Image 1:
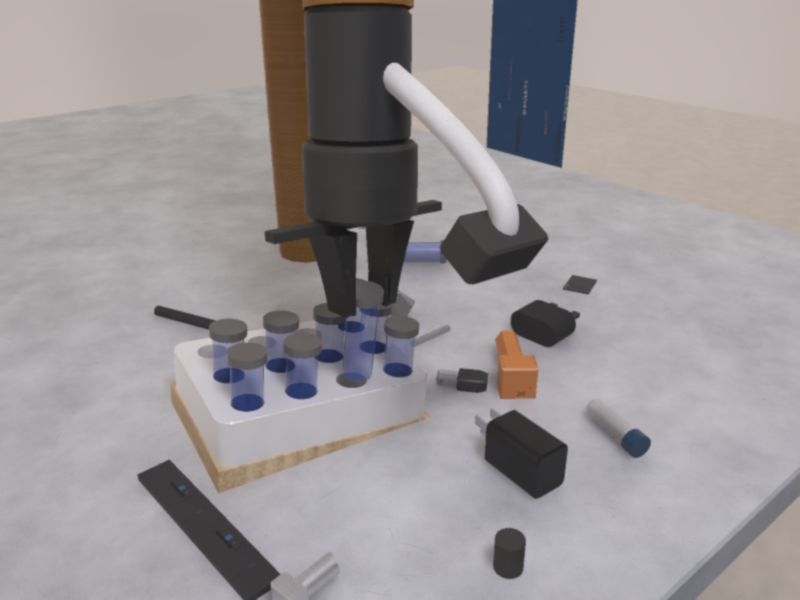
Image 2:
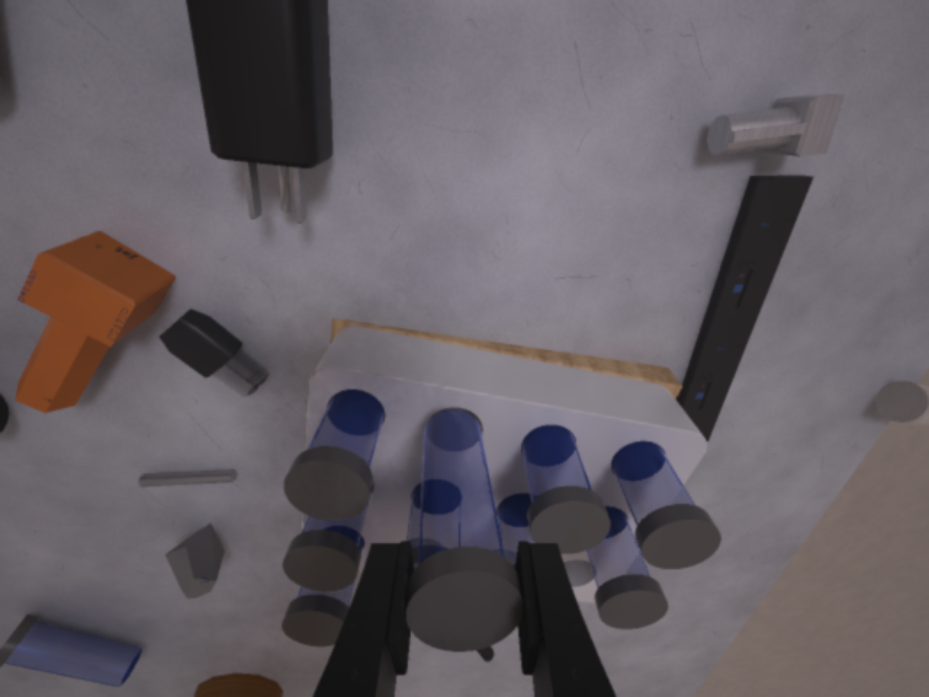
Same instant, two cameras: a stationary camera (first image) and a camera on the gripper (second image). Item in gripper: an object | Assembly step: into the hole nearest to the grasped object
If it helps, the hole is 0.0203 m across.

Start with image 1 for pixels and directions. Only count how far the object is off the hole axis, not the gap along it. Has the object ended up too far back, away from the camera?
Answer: No
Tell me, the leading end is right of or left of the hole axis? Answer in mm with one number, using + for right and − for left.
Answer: 3.3
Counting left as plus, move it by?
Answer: 3.3 mm
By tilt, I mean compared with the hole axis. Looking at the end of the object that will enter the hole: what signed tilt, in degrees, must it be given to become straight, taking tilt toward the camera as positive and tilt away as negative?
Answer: 7°
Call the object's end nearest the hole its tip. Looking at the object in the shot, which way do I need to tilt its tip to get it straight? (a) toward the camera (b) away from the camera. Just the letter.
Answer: a
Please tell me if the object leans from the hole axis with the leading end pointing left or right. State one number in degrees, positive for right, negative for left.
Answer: -1
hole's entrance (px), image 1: [351, 380]
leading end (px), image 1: [356, 373]
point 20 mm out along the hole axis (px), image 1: [353, 352]
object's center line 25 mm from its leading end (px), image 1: [359, 341]
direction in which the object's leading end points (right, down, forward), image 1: [-0.11, 0.85, 0.52]
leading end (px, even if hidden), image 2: [452, 433]
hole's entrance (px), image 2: [454, 430]
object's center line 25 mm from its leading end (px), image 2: [456, 483]
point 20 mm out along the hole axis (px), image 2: [453, 471]
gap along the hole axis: 6.8 mm
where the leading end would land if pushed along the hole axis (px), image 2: [453, 420]
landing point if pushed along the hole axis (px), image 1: [356, 382]
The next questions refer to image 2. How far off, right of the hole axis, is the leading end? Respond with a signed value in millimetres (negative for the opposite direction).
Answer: -0.7
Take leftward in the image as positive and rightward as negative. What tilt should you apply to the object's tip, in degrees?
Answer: -4°
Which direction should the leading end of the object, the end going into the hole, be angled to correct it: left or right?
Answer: right
